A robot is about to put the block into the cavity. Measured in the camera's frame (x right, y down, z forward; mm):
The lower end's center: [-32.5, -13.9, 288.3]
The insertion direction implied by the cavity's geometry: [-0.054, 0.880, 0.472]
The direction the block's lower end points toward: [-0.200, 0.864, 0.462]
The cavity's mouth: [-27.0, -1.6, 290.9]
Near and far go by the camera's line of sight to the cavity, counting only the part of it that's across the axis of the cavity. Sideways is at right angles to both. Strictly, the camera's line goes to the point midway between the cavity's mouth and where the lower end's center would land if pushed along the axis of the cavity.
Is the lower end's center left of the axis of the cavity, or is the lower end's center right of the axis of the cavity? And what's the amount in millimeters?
Left, 6 mm
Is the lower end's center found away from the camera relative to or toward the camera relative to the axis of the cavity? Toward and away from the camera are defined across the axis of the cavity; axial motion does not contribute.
Away
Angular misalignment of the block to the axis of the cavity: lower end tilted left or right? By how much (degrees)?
Left, 8 degrees
